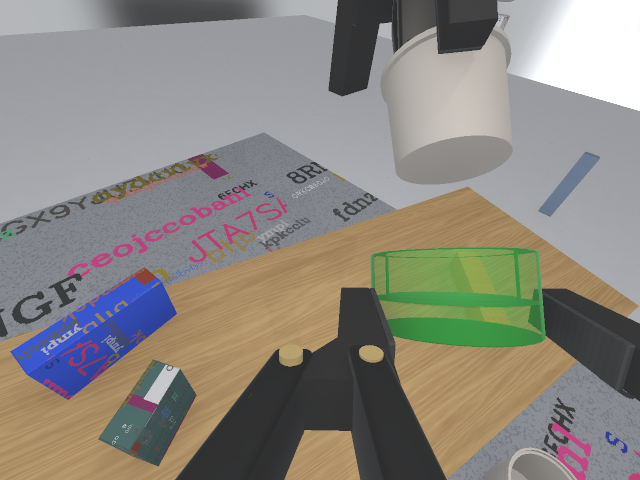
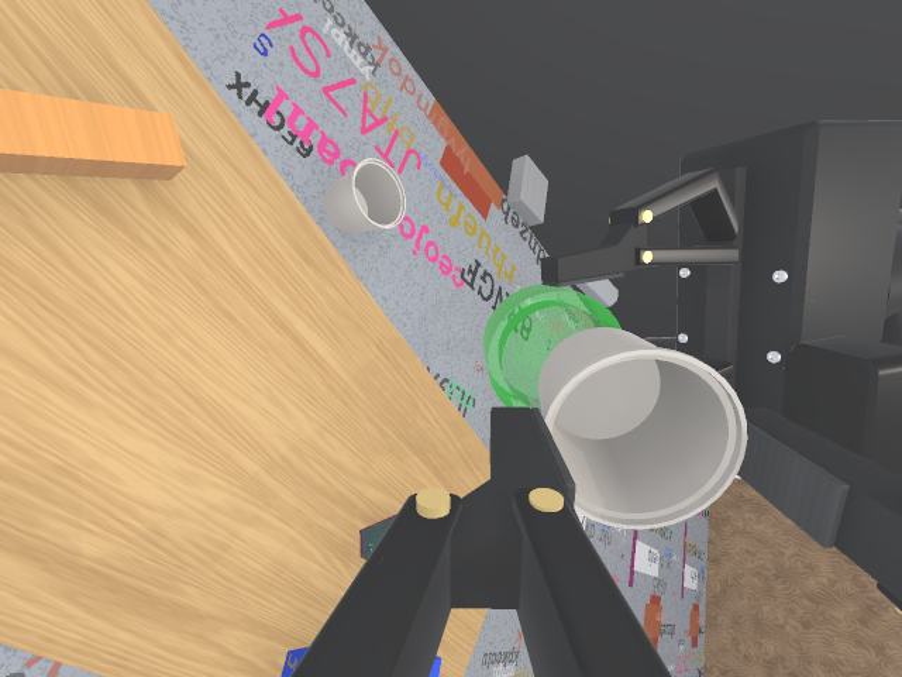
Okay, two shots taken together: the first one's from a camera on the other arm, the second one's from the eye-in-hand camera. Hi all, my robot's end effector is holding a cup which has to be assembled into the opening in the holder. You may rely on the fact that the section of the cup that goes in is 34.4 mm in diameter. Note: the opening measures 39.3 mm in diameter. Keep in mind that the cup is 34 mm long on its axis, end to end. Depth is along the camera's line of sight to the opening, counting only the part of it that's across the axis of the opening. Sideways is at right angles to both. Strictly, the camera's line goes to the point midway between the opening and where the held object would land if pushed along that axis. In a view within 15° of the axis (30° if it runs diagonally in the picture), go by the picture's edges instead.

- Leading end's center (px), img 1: (449, 164)
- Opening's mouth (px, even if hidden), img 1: (446, 253)
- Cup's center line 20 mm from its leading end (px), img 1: (444, 109)
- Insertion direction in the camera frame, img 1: [0.00, 0.99, -0.11]
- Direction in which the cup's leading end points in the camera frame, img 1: [0.01, 0.98, -0.20]
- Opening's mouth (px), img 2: (557, 360)
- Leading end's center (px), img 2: (599, 386)
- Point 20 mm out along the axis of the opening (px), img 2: (573, 379)
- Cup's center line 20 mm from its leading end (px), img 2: (621, 416)
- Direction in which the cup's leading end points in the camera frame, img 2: [0.09, -0.25, 0.96]
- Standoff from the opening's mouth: 28.8 mm
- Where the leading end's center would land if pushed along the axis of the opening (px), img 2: (571, 358)
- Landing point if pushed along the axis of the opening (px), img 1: (454, 252)
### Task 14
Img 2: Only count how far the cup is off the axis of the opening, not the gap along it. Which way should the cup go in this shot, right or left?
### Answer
It should go left.
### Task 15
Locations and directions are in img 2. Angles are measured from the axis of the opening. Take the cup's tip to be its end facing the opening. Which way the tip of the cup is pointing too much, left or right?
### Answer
It points too much to the right.
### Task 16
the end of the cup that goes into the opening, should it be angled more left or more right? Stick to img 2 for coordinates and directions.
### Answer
left
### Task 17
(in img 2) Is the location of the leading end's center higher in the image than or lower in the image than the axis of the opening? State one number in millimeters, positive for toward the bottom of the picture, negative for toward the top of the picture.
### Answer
-1.0
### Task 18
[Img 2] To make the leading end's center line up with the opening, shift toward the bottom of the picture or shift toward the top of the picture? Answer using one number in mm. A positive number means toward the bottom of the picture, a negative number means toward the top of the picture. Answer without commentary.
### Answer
1.0
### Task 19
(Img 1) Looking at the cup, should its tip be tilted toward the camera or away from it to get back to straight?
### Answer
away
